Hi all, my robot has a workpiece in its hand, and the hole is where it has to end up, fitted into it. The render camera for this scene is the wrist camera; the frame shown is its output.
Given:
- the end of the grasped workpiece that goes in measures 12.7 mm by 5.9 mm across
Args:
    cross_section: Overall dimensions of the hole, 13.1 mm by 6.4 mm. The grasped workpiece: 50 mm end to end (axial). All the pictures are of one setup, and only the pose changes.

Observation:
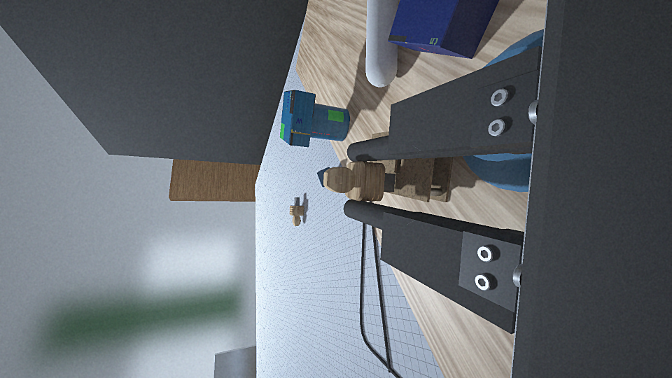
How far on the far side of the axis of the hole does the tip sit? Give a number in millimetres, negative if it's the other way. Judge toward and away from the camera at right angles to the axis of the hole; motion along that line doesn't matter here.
+1
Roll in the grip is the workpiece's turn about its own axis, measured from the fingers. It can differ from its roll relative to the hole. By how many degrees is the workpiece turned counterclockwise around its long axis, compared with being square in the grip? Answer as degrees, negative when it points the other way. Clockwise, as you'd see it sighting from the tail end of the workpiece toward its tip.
-1
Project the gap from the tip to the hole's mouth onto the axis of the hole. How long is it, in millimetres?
3 mm

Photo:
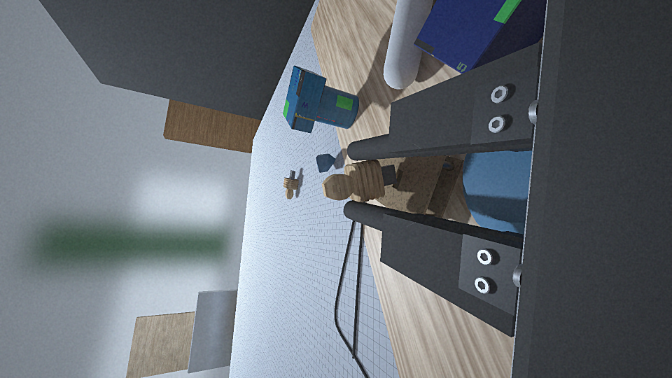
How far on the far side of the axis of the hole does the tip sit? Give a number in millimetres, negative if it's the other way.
+2
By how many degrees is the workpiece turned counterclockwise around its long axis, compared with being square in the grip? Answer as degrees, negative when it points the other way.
-1
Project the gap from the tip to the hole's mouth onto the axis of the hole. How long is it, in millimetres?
3 mm

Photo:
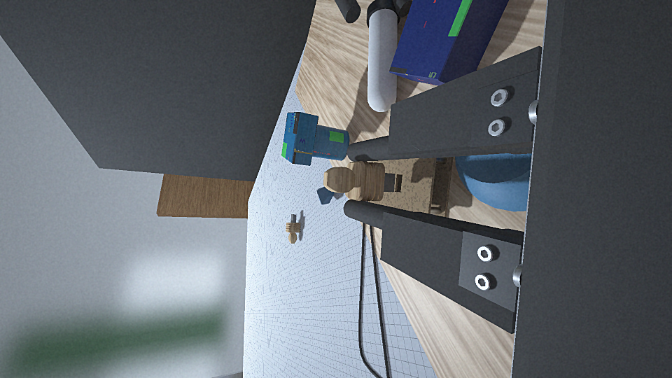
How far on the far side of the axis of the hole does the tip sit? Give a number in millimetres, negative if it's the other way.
-5
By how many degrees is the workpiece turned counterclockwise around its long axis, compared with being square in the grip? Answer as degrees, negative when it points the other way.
0
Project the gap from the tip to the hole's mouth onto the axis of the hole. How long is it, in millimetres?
10 mm
